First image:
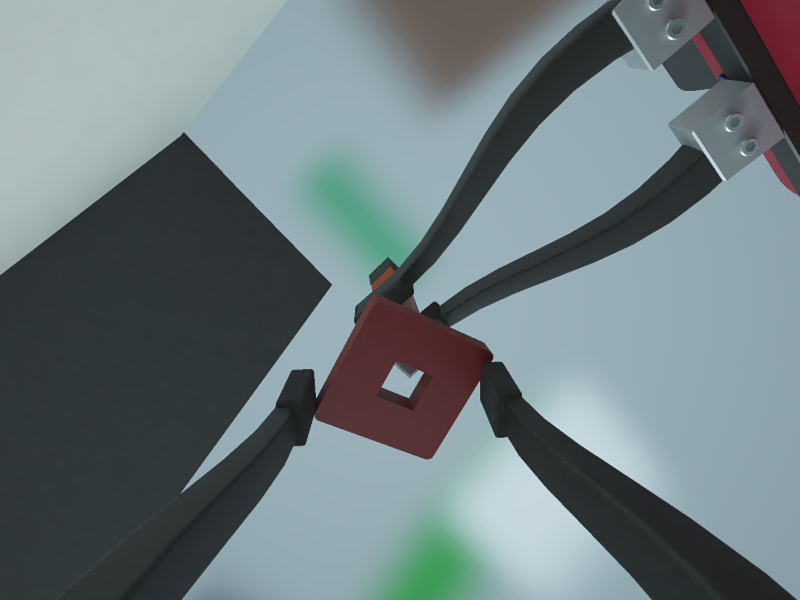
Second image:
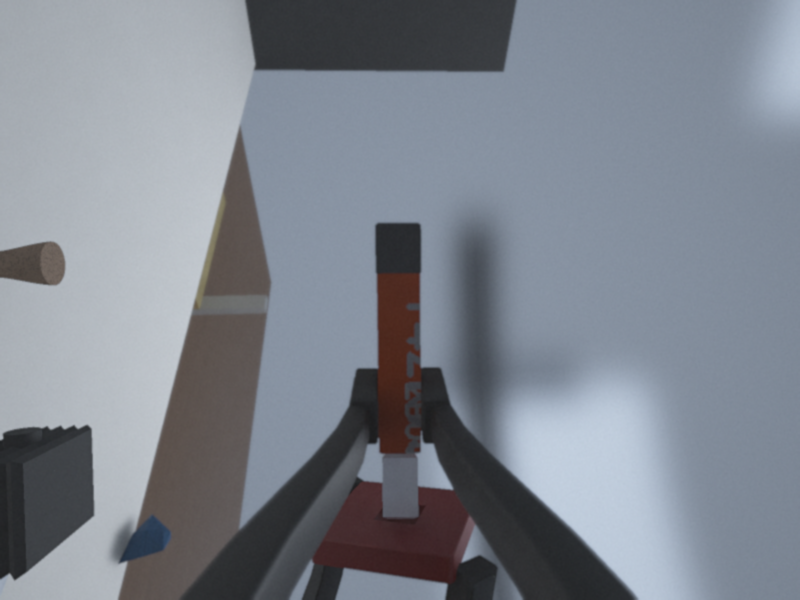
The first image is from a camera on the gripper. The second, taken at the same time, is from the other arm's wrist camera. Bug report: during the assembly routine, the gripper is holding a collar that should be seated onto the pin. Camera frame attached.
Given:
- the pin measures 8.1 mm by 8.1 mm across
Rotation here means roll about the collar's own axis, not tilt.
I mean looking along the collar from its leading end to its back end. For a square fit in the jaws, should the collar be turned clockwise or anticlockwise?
Clockwise
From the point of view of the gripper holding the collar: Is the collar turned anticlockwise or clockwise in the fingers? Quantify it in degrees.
Clockwise, 30 deg
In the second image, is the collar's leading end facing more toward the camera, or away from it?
Toward
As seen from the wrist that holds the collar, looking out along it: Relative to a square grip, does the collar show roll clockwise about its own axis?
Yes
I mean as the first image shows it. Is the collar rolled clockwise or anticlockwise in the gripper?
Clockwise
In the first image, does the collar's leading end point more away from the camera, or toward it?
Away
